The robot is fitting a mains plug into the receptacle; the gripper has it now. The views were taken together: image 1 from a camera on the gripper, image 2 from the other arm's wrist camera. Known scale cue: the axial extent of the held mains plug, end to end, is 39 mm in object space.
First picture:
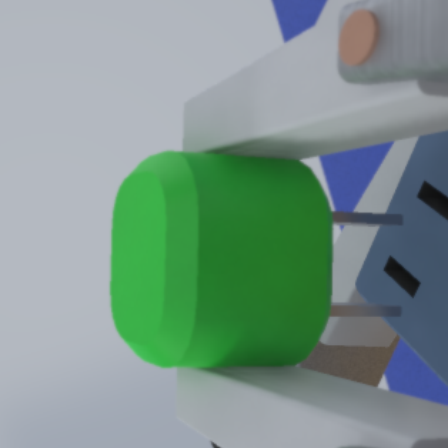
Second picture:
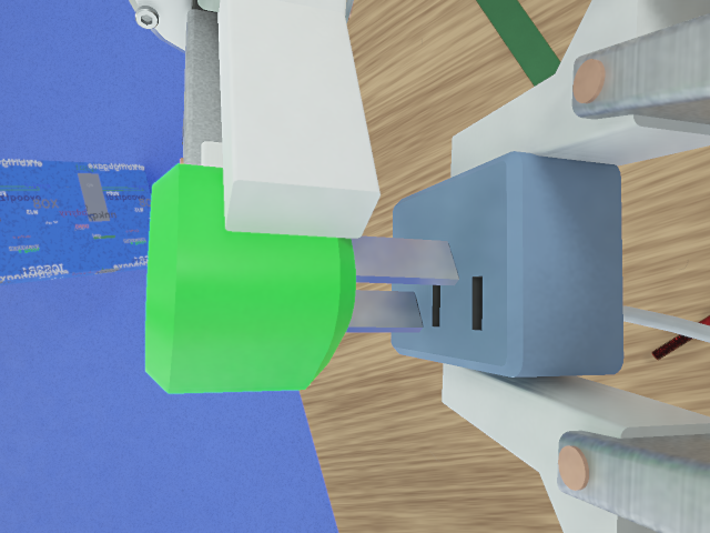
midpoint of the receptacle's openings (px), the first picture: (418, 239)
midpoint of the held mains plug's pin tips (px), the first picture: (388, 265)
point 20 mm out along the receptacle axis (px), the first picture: (297, 234)
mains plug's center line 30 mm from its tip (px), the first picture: (196, 259)
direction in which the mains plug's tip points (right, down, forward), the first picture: [0.96, 0.03, 0.26]
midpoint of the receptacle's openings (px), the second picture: (455, 303)
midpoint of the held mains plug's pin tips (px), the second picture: (435, 288)
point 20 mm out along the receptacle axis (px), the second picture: (327, 300)
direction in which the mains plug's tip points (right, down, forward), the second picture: [0.95, 0.04, 0.32]
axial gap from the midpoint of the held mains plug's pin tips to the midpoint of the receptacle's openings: 5 mm
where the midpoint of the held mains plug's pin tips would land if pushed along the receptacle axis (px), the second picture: (466, 289)
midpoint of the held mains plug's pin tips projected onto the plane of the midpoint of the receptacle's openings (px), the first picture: (417, 266)
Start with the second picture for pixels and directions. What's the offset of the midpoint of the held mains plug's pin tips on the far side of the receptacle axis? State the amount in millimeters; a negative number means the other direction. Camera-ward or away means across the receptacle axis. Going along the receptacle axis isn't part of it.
-3
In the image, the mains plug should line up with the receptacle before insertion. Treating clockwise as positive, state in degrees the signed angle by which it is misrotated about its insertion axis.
-32°
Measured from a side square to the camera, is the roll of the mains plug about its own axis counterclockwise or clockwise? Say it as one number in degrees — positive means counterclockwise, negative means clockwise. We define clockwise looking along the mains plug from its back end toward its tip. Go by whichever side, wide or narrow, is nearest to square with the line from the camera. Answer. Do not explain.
+34
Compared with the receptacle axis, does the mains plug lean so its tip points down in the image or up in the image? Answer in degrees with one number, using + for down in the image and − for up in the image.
0
